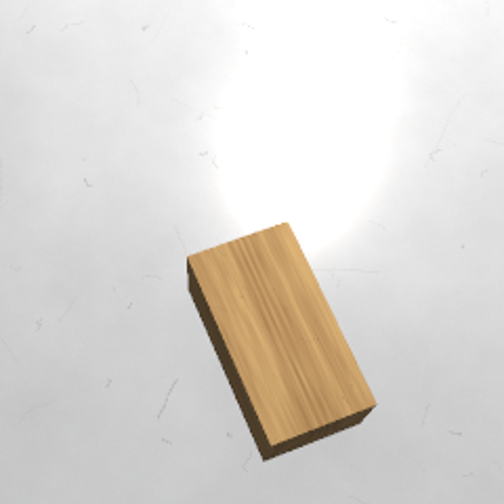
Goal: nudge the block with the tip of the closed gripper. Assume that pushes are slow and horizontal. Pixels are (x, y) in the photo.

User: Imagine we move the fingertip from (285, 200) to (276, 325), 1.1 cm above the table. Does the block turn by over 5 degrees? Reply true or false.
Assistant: false
